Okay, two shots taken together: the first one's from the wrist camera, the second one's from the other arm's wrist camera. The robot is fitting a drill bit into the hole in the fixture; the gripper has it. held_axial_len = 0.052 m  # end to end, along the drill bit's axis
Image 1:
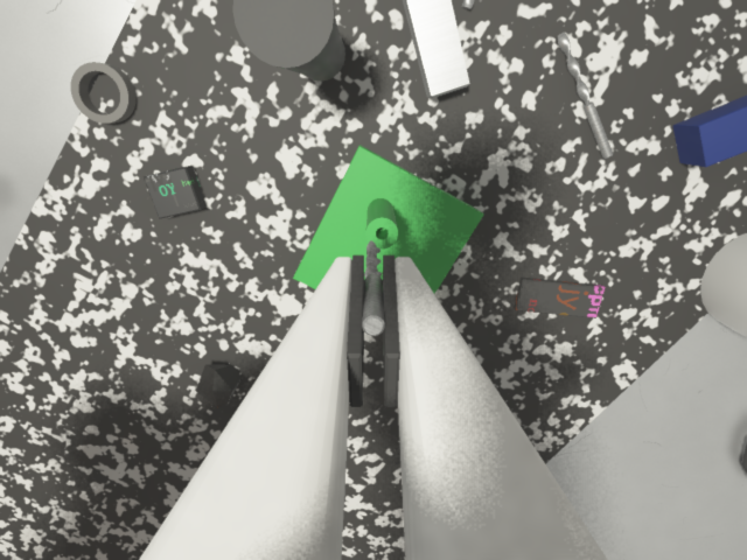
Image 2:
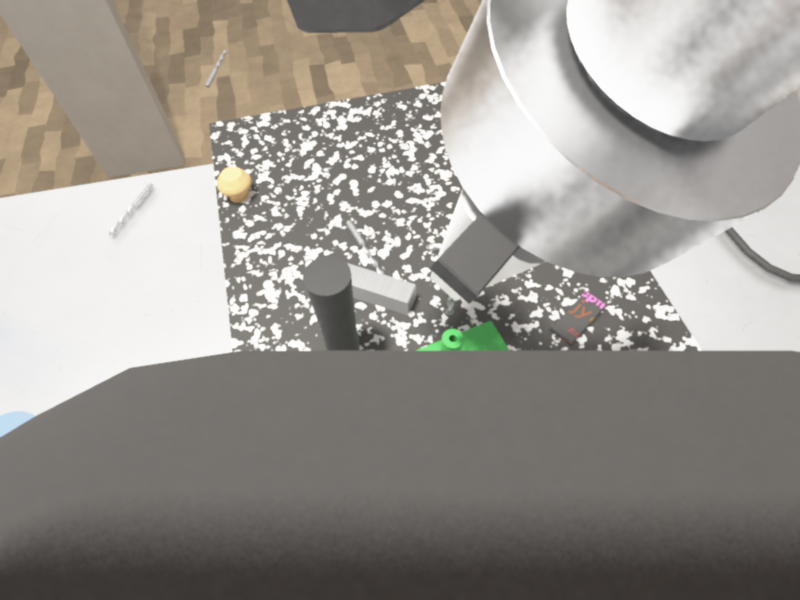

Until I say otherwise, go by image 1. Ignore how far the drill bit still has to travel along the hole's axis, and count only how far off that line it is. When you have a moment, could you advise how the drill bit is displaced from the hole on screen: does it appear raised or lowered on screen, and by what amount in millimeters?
Raised, 2.6 mm
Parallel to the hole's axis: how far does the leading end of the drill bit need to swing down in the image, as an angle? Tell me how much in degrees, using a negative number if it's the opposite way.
0
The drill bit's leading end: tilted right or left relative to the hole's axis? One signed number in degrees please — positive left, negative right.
0
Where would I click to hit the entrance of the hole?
[381, 233]
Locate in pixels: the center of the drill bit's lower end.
[373, 246]
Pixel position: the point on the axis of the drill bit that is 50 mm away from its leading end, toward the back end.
[373, 322]
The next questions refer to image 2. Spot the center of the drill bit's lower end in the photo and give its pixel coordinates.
[448, 313]
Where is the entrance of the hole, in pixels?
[452, 338]
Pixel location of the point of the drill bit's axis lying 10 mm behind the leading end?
[450, 301]
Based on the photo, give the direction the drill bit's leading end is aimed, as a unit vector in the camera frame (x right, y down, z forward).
[0.01, 0.54, 0.84]
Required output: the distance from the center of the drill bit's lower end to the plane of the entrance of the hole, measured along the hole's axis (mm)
25.8 mm
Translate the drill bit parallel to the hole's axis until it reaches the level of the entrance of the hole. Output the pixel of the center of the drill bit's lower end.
[445, 339]
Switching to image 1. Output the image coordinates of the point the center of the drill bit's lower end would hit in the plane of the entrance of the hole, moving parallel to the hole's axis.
[373, 225]
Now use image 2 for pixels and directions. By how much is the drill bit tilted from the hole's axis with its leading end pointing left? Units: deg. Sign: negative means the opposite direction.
0
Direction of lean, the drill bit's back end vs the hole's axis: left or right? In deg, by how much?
0°
